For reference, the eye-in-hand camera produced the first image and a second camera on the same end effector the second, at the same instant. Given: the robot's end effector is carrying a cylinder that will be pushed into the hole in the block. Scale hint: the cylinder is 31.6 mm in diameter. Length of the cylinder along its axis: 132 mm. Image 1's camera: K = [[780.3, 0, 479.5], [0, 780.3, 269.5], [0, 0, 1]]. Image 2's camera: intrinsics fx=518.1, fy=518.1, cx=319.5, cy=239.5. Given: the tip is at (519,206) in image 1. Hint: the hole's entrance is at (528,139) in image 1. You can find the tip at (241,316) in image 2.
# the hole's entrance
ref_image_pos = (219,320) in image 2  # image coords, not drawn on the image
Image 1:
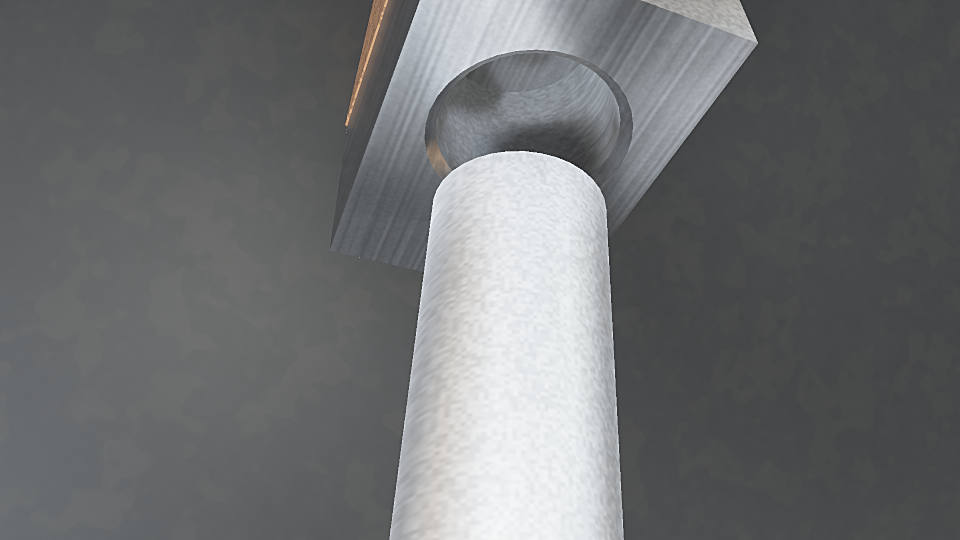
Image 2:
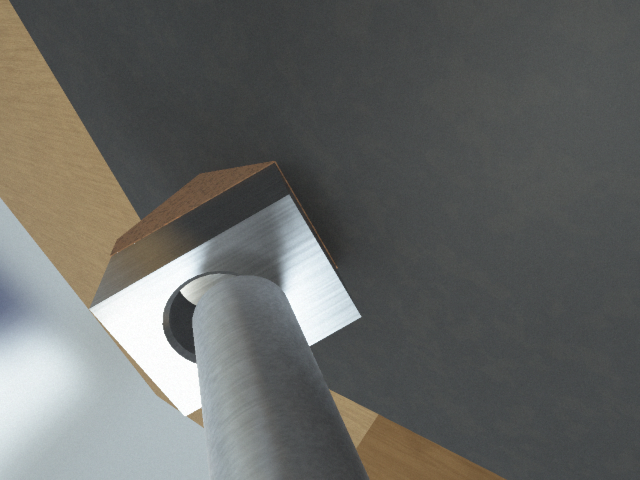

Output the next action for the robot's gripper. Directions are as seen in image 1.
Swing the cylinder's tail end 5° right and 2° to the near side, pivoting on its tip. Shift the cylinder 2.7 mm right and 9.0 mm to the near side. Then guide it straight in.
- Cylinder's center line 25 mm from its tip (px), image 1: (514,318)
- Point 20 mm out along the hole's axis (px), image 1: (535,218)
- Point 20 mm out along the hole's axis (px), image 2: (220,355)
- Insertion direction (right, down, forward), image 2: [-0.19, -0.38, 0.90]
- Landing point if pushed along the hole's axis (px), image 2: (240,303)
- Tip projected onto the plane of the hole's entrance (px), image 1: (516,176)
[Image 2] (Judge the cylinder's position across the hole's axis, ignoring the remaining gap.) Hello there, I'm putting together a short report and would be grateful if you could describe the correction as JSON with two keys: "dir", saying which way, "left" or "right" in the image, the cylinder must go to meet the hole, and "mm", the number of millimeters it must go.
{"dir": "left", "mm": 7.3}
